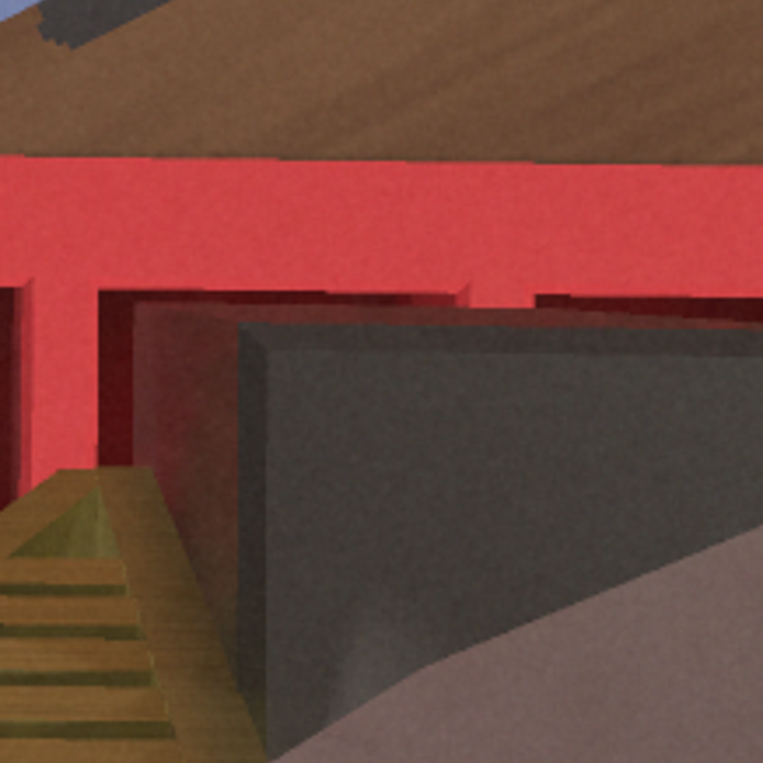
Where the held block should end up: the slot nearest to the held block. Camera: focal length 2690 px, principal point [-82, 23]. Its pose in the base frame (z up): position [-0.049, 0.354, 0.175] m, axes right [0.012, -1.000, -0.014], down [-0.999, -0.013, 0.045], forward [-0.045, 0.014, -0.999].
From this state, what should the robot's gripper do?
It's lined up and straight, so push it straight in.
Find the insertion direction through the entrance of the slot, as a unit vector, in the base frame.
[-0.13, 0.00, -0.99]
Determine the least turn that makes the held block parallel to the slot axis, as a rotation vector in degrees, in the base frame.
[0, 0, 0]
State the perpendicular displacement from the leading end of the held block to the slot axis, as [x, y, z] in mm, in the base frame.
[0.1, 0.0, 0.0]
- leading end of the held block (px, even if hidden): [337, 462]
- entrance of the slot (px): [278, 430]
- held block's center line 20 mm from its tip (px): [408, 498]
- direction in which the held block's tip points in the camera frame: [0.01, 0.09, 1.00]
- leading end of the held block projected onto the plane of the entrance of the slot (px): [278, 431]
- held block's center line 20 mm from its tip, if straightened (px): [409, 499]
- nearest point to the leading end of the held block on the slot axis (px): [337, 460]
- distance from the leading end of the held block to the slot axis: 0 mm
